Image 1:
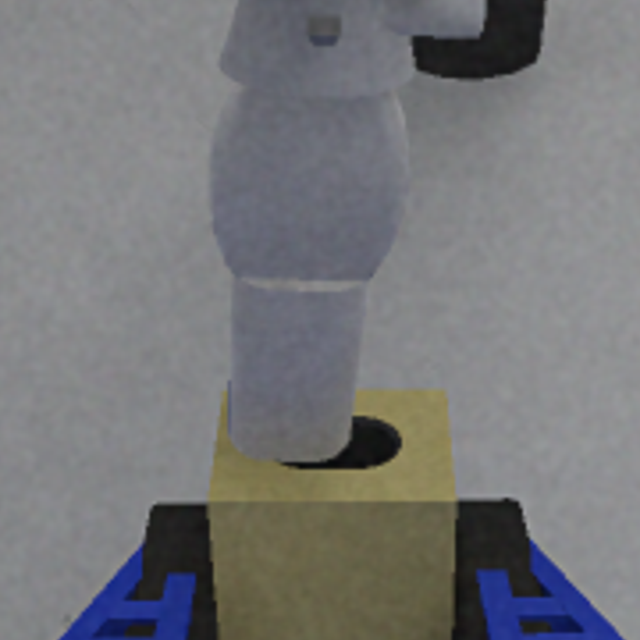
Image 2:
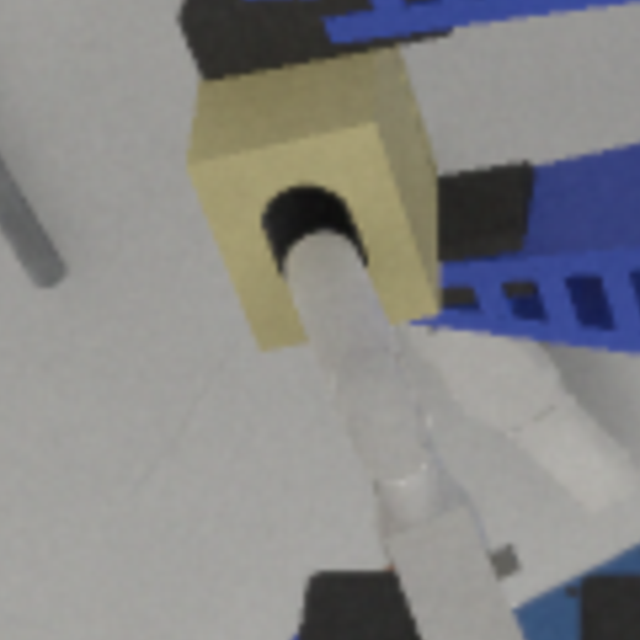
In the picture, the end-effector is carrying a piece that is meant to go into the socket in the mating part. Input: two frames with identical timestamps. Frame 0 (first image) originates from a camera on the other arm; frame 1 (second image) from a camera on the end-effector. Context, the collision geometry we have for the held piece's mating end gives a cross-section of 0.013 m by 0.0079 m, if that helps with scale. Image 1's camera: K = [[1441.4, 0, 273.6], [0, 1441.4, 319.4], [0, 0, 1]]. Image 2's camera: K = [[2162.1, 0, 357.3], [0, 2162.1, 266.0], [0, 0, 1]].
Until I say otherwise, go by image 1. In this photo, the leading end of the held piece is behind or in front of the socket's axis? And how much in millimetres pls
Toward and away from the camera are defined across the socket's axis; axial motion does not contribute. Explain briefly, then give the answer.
Image 1: tip at (288, 433), socket at (332, 442)
Image 2: tip at (329, 284), socket at (315, 242)
Let g be the gap along the axis, d the offset away from image 1's camera, and s the offset to the right in image 1
s ≈ -4.6 mm
In image 1 it looks 1.0 mm out along the axis: 0.81 g + 0.59 d + 0.01 s = 1.0
In image 2 it looks 1.8 mm across the axis (right is positive): -0.92 d - 0.39 s = 1.8
Solving: g = 1.3 mm, d = 0.0 mm
Final answer: 0.0 mm
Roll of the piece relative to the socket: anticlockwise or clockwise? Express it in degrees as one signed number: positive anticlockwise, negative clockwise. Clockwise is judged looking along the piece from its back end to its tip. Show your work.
Across its tip, its midline runs from (230, 432) to (346, 434)
Matched to the socket, that would run from (231, 429) to (346, 437)
So it's rolled about 3° anticlockwise
Final answer: +3
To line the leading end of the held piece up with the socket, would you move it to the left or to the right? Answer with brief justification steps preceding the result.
Tip at (288, 433), socket at (332, 442)
Gap along the axis ≈ 1.3 mm
Pushed straight in, it lands at (289, 443)
Its miss has a component of 43.7 px to the left
Scale that way ≈ 9.44 px/mm
Offset = 43.7 / 9.44 = 4.6 mm
Final answer: right
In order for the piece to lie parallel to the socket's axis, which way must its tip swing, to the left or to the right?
right
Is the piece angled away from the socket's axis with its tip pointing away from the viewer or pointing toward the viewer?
away
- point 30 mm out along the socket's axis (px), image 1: (326, 186)
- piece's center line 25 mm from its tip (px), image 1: (301, 263)
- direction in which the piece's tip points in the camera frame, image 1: [-0.04, 0.69, 0.72]
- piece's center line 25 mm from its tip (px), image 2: (378, 404)
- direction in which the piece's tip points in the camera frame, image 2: [-0.20, -0.44, 0.87]
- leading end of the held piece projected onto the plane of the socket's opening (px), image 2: (329, 276)
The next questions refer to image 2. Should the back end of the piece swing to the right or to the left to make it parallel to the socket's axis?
left
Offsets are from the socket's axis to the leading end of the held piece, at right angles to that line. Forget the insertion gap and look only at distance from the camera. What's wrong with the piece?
Too far from the camera.
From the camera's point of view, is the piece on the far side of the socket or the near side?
The far side
